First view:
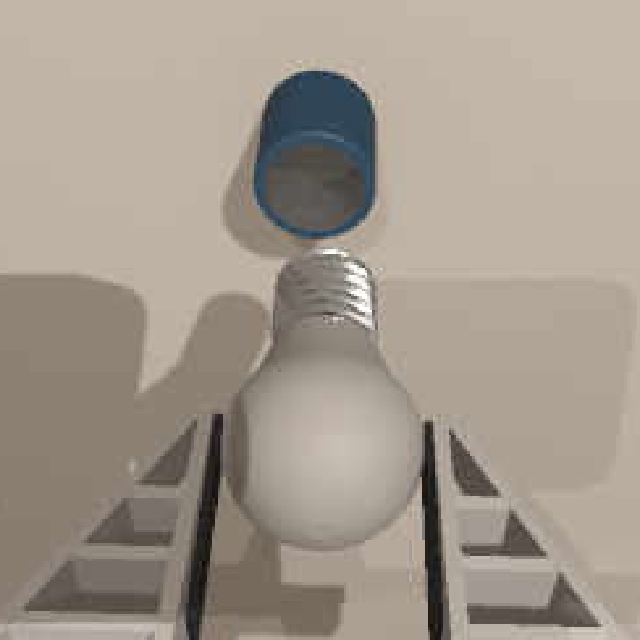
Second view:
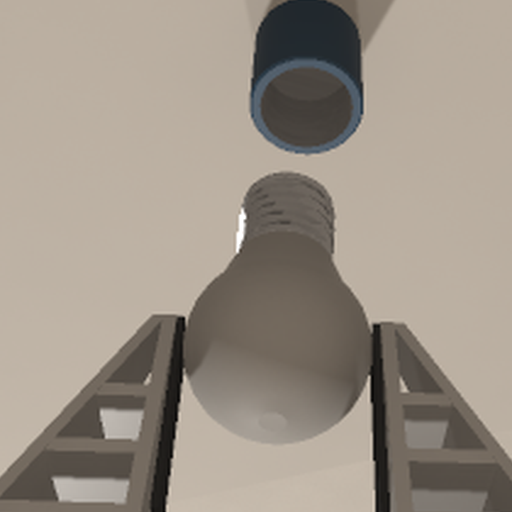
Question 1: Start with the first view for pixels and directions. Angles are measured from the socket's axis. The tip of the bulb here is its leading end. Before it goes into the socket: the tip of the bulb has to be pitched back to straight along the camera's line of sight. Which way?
Away from the lens
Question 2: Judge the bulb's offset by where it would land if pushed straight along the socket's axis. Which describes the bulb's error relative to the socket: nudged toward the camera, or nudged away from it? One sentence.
It's nudged toward the camera.
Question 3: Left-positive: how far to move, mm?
2 mm
